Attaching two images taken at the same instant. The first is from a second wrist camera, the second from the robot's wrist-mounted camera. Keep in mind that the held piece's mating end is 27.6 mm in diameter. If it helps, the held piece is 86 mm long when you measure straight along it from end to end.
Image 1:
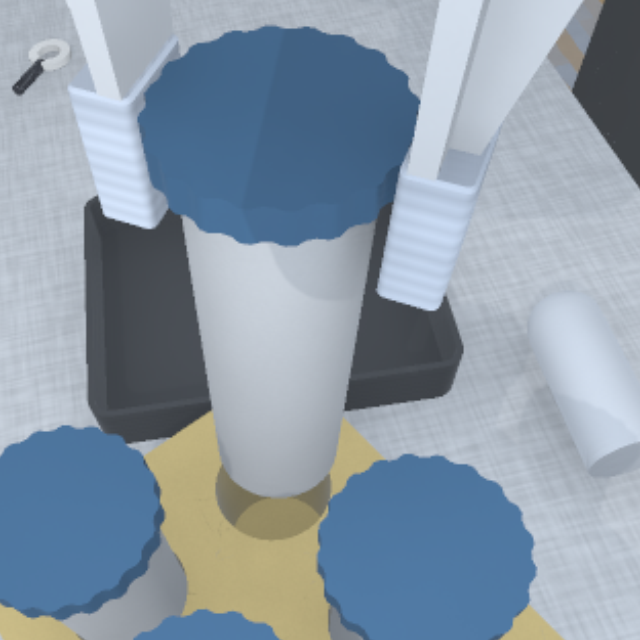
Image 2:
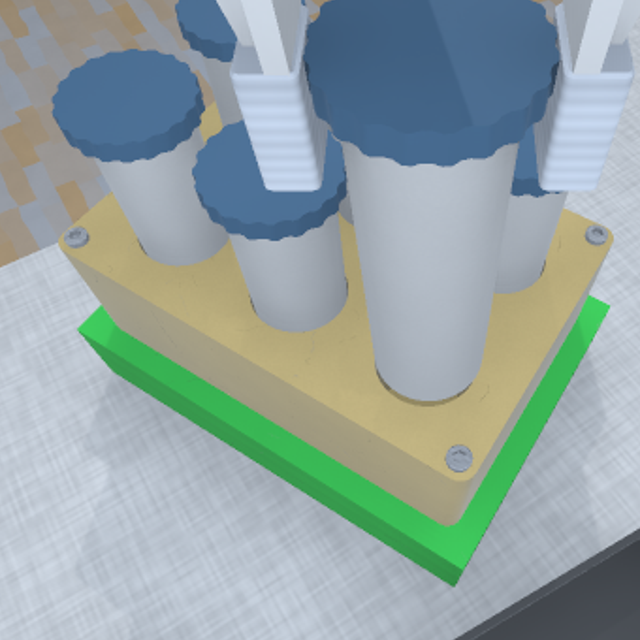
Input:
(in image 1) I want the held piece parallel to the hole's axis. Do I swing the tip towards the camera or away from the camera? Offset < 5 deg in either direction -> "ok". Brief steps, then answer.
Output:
If it were straight, the held piece would be seen about 29° from end-on
It's seen about 29° from end-on
Its back end leans 29 - 29 = 0°
Final answer: ok
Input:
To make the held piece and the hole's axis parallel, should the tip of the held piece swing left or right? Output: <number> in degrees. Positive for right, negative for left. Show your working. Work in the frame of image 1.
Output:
Tip at [277, 446]
50 mm back along its center line: [278, 305]
If it were straight, that would be at [265, 305]
The difference has a component of 13.4 px right
At about 5.92 px/mm, that's 13.4 / 5.92 = 2.3 mm
Its back end leans asin(2.3 / 50) = 3° that way, so its tip points left
Final answer: 3
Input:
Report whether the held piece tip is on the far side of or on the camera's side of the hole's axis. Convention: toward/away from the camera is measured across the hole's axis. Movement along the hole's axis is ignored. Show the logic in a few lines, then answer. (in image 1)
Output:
Image 1: tip at [277, 446], hole at [273, 485]
Image 2: tip at [428, 353], hole at [426, 359]
Let g be the gap along the axis, d the offset away from image 1's camera, and s the offset to the right in image 1
s ≈ 2.1 mm
In image 1 it looks 9.2 mm out along the axis: 0.43 g + 0.9 d - 0.01 s = 9.2
In image 2 it looks 1.5 mm out along the axis: 0.49 g - 0.75 d - 0.44 s = 1.5
Solving: g = 11.9 mm, d = 4.6 mm
Final answer: far side
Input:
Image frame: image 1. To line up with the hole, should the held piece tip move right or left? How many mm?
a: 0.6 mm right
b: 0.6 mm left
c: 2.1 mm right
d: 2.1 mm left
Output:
d
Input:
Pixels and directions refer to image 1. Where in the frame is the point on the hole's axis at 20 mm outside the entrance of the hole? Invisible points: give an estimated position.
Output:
[268, 447]
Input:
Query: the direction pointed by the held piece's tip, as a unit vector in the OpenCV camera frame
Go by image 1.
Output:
[0.02, 0.45, 0.89]
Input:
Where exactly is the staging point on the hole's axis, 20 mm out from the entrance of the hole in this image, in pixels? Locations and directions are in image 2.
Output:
[429, 320]
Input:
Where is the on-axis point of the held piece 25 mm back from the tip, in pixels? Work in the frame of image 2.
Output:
[428, 299]
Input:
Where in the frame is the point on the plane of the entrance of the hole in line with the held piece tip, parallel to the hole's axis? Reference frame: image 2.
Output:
[426, 375]
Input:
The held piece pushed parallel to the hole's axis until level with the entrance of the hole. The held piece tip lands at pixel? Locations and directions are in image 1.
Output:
[279, 468]
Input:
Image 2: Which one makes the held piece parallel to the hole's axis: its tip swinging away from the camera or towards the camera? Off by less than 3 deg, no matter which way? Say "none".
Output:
none
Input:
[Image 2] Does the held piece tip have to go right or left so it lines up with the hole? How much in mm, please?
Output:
0.5 mm left
